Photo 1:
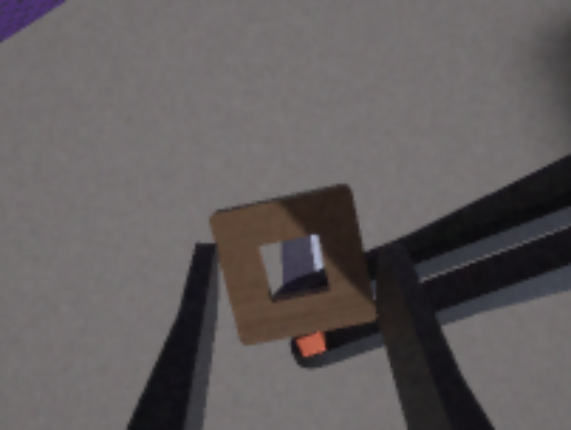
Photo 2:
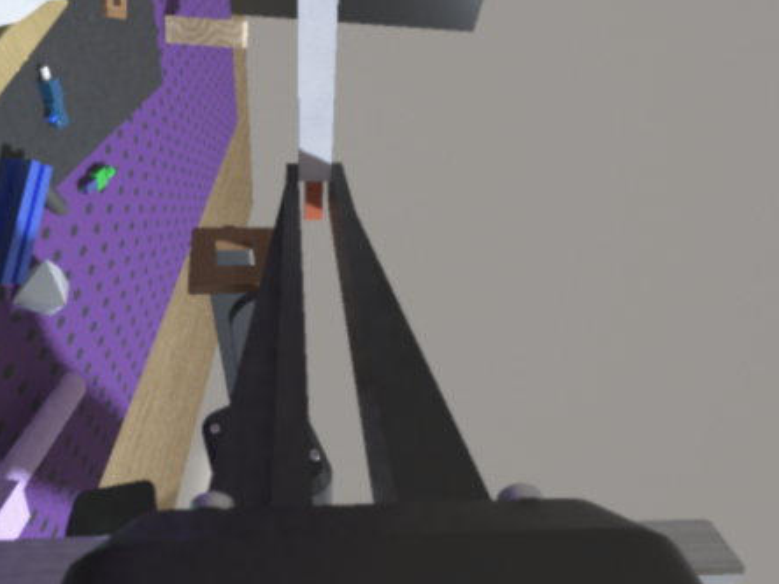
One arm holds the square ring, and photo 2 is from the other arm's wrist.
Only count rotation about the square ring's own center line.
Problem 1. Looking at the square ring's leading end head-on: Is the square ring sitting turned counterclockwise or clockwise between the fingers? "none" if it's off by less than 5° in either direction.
clockwise
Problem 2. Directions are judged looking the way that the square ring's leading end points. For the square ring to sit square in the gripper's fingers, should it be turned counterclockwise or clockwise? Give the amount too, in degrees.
14° clockwise
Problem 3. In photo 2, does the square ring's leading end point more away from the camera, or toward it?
toward
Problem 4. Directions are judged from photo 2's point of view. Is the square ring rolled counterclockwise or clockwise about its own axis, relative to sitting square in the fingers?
clockwise
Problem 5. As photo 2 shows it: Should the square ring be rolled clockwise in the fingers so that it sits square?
no
